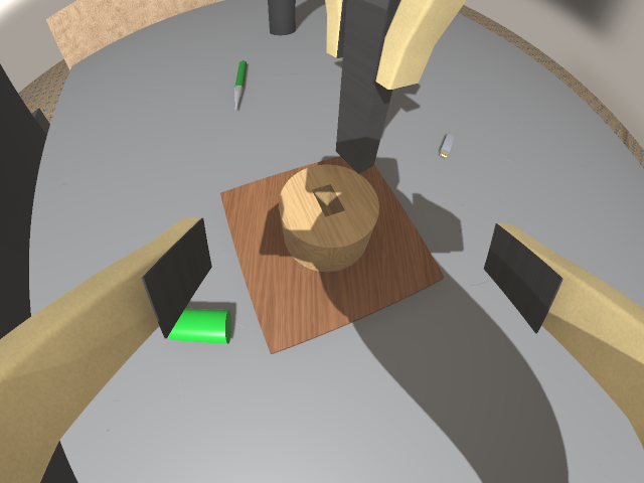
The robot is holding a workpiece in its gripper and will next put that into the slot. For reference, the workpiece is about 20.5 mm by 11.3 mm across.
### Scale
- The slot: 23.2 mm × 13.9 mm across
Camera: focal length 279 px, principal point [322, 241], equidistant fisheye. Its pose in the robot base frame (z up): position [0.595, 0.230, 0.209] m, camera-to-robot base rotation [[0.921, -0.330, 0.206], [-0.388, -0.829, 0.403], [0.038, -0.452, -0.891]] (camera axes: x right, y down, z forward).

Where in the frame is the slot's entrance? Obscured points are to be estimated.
[328, 199]
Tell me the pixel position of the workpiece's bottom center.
[354, 158]
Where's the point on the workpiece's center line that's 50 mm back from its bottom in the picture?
[366, 84]
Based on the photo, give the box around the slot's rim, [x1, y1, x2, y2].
[311, 184, 345, 217]
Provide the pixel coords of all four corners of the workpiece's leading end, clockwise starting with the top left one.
[335, 151], [350, 143], [373, 165], [358, 174]
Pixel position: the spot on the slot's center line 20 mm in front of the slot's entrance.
[330, 180]
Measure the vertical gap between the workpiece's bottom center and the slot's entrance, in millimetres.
35.4 mm
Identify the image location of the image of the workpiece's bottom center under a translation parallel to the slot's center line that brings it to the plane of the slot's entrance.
[347, 195]
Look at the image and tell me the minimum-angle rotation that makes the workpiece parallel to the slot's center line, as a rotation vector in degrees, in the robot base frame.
[-2, 2, 0]
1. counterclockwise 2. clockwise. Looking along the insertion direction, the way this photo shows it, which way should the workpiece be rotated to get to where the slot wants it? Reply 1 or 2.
2
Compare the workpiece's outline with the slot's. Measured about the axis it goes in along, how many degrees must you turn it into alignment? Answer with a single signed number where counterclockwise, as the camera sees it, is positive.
-13 degrees
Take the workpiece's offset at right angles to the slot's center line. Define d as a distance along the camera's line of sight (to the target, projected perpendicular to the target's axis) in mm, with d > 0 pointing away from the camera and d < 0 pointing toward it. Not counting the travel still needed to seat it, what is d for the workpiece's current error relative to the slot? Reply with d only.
6.2
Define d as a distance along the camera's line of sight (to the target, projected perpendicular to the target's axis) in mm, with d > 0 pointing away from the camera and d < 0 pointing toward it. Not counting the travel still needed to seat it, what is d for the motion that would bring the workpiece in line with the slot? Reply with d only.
-6.2
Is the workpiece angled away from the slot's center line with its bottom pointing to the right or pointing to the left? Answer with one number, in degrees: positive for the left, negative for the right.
-1
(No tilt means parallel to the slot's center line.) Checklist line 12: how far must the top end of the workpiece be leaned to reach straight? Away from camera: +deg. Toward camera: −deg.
2°
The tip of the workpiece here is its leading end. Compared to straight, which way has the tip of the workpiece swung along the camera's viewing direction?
Away from the camera
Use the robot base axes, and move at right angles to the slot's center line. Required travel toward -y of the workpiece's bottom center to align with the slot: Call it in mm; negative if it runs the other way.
-1.1
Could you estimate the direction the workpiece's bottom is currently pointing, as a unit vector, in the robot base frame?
[0.04, 0.03, -1.00]
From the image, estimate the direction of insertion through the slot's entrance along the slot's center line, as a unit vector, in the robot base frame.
[0.00, 0.00, -1.00]
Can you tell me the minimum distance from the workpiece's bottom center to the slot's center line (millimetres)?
13.7 mm
